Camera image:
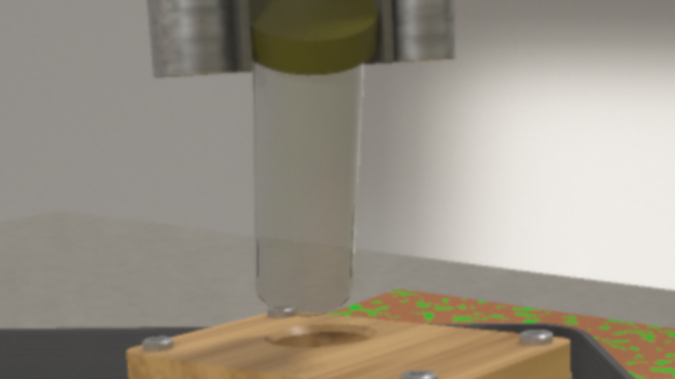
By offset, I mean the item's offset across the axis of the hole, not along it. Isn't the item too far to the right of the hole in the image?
No

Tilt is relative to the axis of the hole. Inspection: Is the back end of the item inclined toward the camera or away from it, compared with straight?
The back end is inclined 27° toward the camera.

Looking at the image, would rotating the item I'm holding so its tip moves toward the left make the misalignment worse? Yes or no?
Yes

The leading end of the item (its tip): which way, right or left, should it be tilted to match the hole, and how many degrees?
Right, 4°

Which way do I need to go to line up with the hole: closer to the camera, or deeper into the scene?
Deeper into the scene.
